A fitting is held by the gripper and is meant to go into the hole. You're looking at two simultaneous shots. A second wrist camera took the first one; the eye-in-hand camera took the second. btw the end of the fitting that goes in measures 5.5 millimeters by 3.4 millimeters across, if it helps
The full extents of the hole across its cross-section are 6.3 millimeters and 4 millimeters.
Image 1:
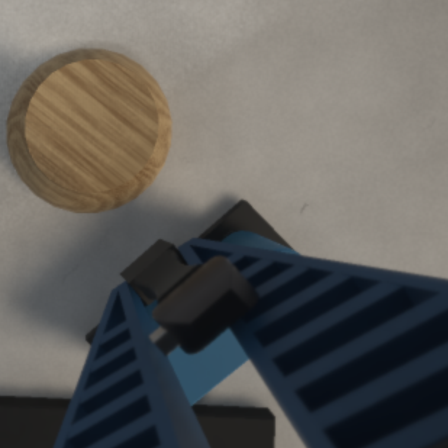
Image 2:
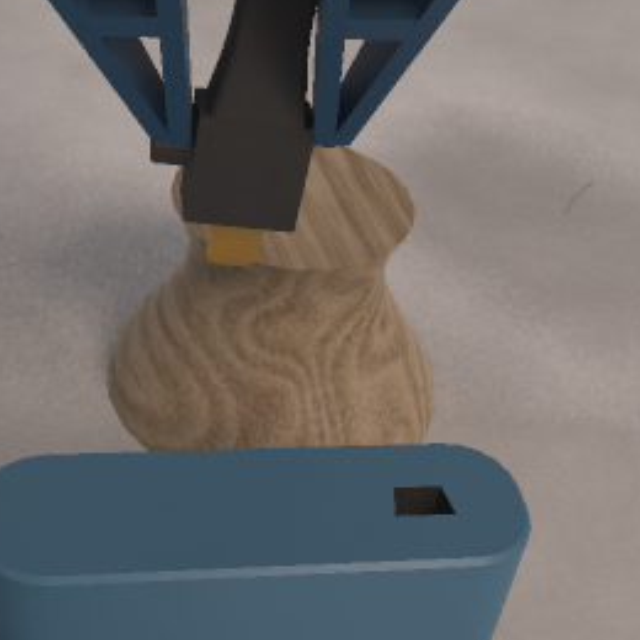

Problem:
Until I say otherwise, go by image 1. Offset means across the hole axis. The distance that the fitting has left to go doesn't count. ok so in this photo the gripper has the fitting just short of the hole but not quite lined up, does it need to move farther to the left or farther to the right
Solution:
farther to the right

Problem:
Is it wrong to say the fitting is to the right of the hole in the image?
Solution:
Yes

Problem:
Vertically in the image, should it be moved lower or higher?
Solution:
Lower

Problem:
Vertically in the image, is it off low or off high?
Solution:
High

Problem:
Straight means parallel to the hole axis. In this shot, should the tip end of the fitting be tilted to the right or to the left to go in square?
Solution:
It should be tilted to the right.

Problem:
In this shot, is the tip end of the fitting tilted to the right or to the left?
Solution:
It's tilted to the left.

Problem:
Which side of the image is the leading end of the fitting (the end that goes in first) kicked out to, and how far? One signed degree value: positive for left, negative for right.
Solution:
4°

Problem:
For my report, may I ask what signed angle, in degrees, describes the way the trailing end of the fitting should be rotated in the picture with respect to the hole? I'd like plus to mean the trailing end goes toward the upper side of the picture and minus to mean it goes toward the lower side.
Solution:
-4°

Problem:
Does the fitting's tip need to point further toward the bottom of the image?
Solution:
No
